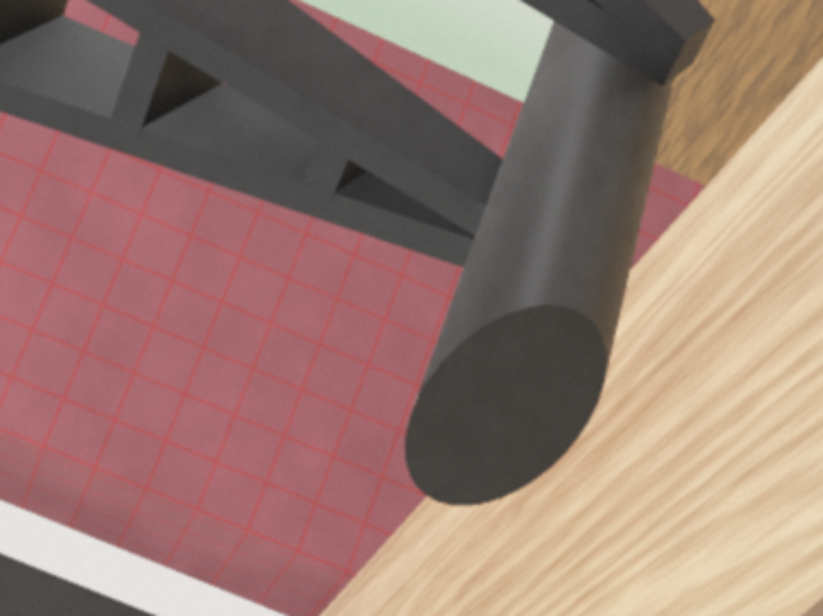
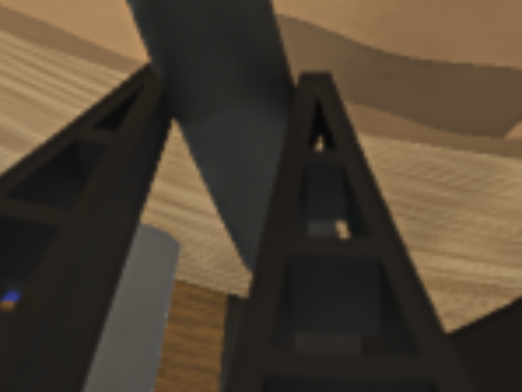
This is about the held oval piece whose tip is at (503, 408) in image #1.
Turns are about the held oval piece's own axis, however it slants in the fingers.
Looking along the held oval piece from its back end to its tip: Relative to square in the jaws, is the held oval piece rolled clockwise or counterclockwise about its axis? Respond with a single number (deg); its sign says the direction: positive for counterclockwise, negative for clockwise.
13
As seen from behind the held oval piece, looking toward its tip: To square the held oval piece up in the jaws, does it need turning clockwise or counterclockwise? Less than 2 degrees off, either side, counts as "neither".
clockwise
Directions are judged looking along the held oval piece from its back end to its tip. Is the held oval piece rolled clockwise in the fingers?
no
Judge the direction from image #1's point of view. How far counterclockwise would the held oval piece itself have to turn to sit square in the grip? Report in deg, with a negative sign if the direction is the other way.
13
